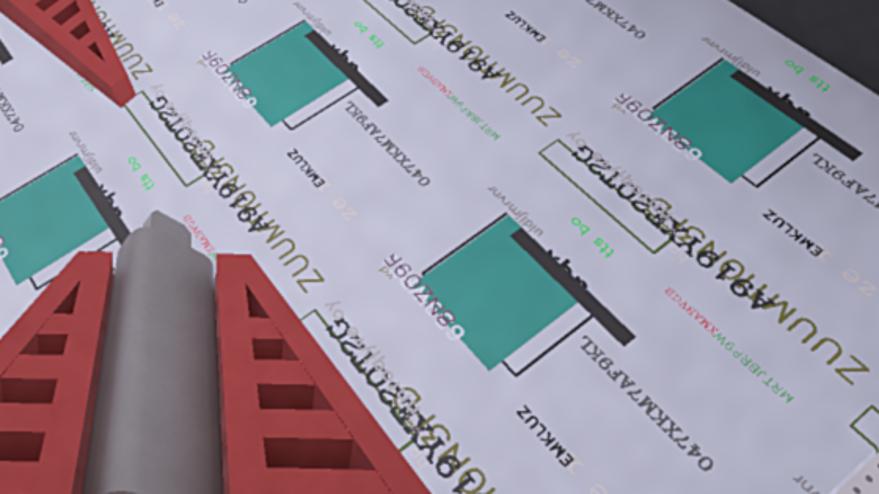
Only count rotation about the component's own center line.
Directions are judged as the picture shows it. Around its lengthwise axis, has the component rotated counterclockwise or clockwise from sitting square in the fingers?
clockwise

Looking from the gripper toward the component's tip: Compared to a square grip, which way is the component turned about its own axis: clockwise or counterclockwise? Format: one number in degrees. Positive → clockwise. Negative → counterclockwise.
32
